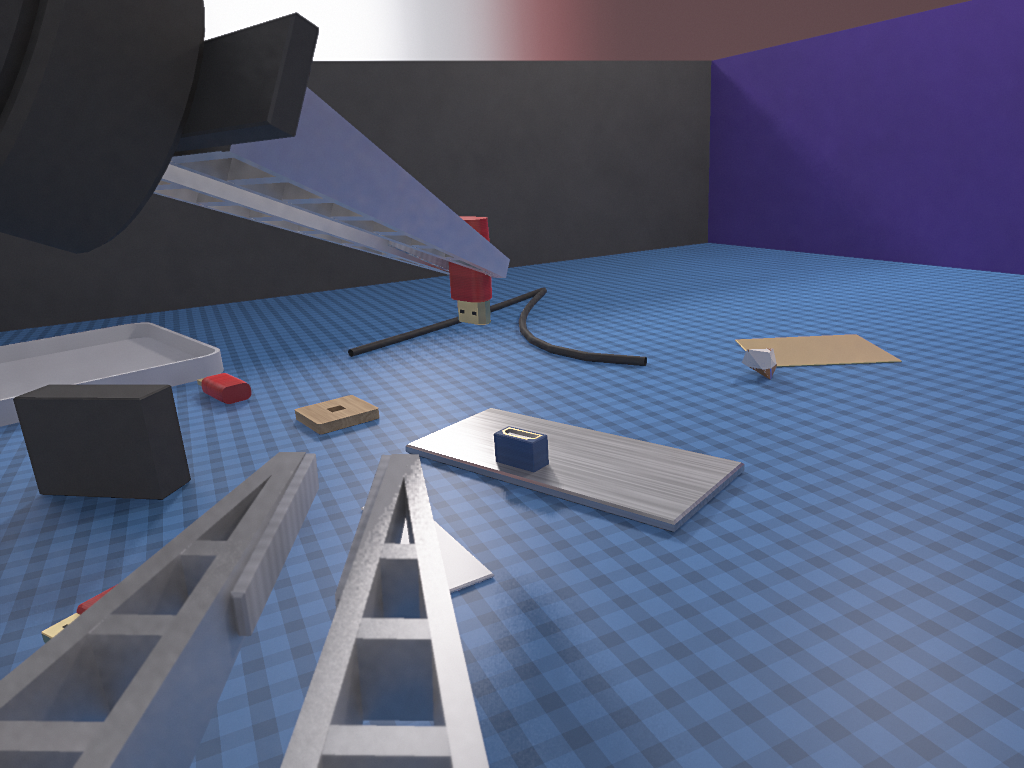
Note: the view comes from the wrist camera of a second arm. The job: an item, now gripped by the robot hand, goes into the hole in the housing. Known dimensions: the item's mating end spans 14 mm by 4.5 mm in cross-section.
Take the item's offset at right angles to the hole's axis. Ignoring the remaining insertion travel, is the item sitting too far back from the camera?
Yes.

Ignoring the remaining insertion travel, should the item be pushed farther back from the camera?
No.

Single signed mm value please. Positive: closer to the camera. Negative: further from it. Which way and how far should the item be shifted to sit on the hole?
19.6

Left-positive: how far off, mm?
14.7 mm

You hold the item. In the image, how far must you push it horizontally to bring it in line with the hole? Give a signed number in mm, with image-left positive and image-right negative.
-14.7 mm
